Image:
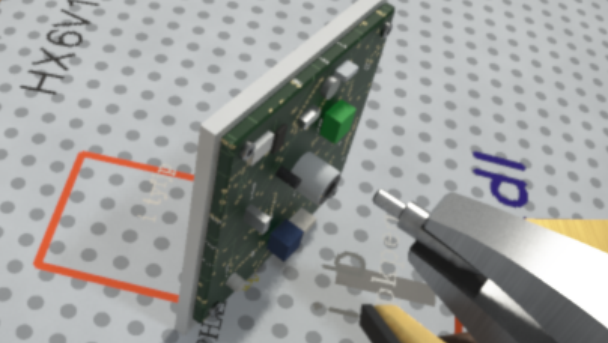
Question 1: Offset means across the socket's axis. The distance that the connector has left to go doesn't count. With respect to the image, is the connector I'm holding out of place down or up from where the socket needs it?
up

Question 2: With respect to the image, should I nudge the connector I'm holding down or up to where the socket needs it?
down

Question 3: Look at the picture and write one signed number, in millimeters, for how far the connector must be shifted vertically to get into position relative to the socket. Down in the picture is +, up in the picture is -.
+7.0 mm

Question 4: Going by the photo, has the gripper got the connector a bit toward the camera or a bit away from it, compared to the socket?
A bit away from the camera, 5.3 mm.

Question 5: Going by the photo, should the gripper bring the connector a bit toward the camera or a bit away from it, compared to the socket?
A bit toward the camera, 5.3 mm.
